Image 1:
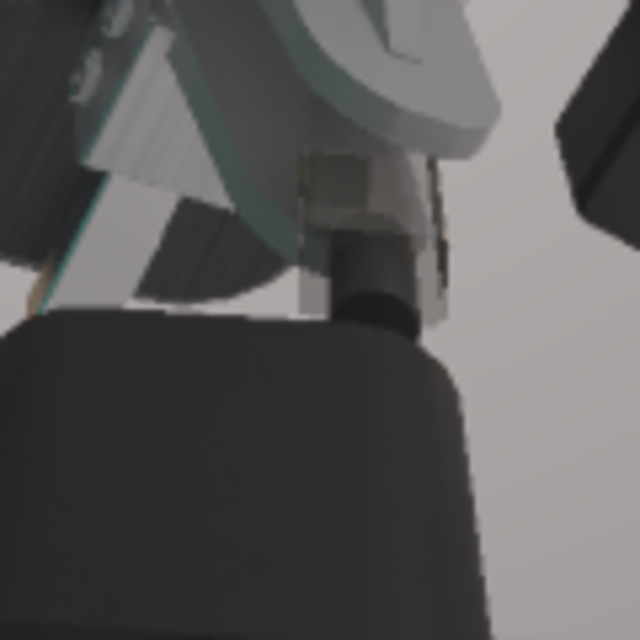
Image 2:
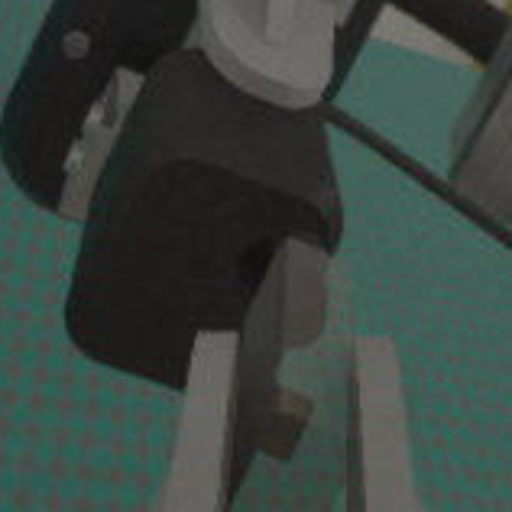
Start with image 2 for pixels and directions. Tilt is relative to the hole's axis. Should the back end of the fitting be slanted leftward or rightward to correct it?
It should be slanted rightward.
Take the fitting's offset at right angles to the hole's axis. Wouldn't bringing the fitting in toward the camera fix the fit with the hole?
No
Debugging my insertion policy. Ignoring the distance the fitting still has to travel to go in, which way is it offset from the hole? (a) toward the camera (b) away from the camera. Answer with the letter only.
a
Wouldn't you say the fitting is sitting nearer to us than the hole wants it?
Yes
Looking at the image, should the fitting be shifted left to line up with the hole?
Yes
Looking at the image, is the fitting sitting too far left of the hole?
No
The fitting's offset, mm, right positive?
3.3 mm
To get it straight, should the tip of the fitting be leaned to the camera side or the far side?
Lean it 5° to the camera side.
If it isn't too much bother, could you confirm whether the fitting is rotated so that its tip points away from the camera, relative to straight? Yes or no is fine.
Yes
